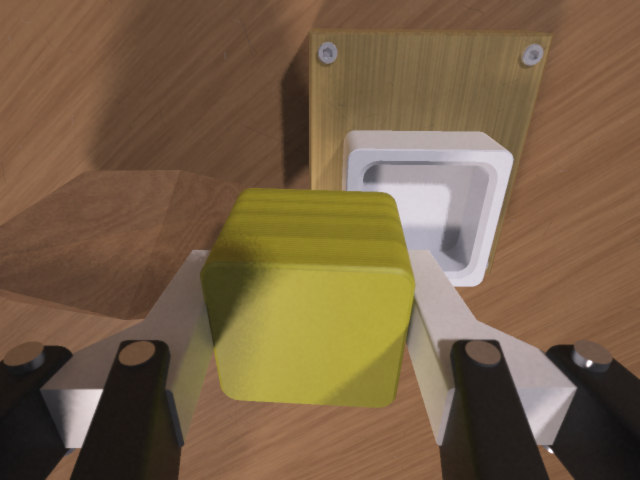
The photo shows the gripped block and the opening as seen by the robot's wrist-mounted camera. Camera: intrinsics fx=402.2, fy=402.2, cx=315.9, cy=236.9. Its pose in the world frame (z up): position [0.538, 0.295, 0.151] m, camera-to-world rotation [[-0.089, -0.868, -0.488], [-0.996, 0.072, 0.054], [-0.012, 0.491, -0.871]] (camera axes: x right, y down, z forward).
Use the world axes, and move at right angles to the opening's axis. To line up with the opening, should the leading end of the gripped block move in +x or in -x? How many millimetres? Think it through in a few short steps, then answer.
Move right ≈ 29.0 mm, along [0.18, -0.98, 0.00]
Move away from the camera ≈ 13.1 mm, along [-0.98, -0.18, 0.00]
x: 29.0 × 0.18 + 13.1 × -0.98 = -7.6 mm
So: -x, 7.6 mm

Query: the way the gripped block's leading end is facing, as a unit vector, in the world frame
[0.05, -0.05, -1.00]

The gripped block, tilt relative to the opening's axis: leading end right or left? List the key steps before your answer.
Leading end at (315, 255)
20 mm back along its center line: (310, 312)
If it were straight, that would be at (314, 308)
The difference has a component of 5.7 px left
At about 4.94 px/mm, that's 5.7 / 4.94 = 1.2 mm
Its back end leans asin(1.2 / 20) = 3° that way, so its leading end points right
So: Right

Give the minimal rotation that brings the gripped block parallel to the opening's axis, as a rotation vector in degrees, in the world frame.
[3, 3, 0]

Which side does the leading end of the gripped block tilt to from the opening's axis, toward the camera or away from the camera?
Toward

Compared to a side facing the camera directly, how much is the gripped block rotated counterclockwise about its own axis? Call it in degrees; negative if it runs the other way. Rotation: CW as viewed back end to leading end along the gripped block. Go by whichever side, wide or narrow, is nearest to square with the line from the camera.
5

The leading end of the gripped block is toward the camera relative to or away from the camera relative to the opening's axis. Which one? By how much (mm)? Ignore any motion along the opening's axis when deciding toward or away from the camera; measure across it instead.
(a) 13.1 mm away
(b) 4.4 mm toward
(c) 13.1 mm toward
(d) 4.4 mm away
c

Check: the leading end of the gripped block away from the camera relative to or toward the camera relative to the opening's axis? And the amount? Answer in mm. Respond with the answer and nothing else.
Toward, 13.1 mm

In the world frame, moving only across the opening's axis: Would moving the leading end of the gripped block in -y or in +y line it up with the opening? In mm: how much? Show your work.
Move right ≈ 29.0 mm, along [0.18, -0.98, 0.00]
Move away from the camera ≈ 13.1 mm, along [-0.98, -0.18, 0.00]
y: 29.0 × -0.98 + 13.1 × -0.18 = -30.8 mm
So: -y, 30.8 mm

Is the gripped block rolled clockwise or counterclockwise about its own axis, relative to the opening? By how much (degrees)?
0°

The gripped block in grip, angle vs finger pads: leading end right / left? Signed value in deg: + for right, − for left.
4

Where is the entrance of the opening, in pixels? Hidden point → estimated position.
(420, 224)

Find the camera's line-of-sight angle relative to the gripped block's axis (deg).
35°

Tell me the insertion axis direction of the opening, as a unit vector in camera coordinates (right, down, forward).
[0.01, -0.49, 0.87]

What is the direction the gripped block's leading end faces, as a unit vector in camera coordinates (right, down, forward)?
[0.06, -0.53, 0.84]

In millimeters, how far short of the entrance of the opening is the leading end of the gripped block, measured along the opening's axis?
25.9 mm

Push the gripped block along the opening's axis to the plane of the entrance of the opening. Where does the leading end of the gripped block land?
(317, 209)
